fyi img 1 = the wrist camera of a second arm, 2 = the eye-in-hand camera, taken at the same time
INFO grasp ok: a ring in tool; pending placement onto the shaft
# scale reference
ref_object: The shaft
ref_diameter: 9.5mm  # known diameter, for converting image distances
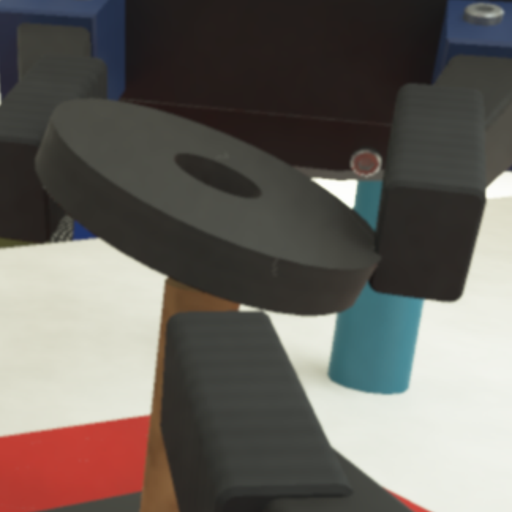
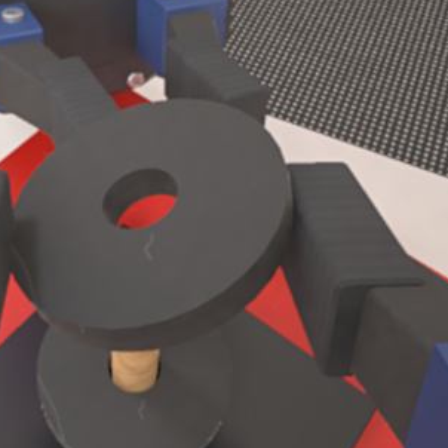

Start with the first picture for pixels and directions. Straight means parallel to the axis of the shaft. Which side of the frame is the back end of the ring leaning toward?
Right

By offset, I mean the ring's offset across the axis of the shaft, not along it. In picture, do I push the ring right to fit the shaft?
Yes

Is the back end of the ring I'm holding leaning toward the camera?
Yes.

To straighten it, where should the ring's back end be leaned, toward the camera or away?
It should be leaned away from the camera.

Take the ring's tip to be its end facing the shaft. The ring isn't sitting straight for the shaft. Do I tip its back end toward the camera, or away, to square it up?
Away
